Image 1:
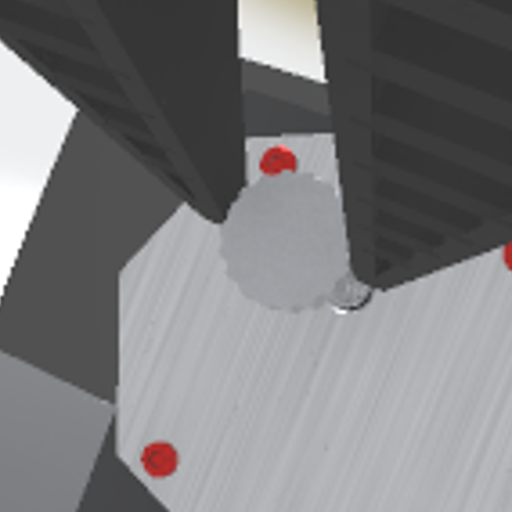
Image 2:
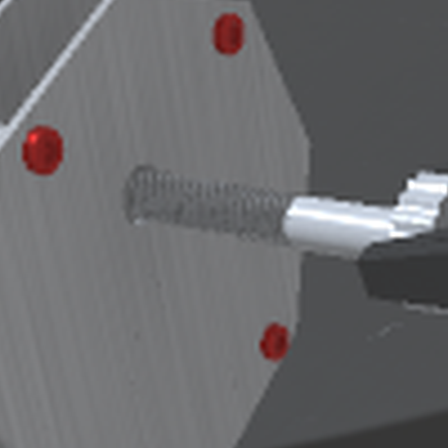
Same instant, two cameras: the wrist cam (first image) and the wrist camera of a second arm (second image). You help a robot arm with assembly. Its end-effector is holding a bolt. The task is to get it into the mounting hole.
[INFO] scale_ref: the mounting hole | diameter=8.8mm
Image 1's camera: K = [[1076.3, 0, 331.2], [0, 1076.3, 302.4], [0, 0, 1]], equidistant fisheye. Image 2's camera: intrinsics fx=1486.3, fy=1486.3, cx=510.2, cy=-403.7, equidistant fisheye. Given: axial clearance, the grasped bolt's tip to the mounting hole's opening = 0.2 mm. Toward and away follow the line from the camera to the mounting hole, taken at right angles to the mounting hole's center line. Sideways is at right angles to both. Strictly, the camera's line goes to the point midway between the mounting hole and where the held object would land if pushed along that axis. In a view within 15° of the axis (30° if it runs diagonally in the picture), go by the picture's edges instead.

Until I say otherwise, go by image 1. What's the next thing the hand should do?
It's lined up and straight, so push it straight in.
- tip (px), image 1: (349,286)
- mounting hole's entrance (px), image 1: (348,287)
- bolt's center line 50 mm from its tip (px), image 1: (289,240)
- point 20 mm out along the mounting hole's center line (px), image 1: (328,271)
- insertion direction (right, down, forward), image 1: [0.18, 0.11, 0.98]
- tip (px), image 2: (143,193)
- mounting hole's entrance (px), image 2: (142,194)
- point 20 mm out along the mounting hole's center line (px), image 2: (255,215)
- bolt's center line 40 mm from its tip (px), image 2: (380,235)
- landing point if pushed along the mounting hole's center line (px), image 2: (142,193)
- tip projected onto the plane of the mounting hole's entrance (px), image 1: (349,286)
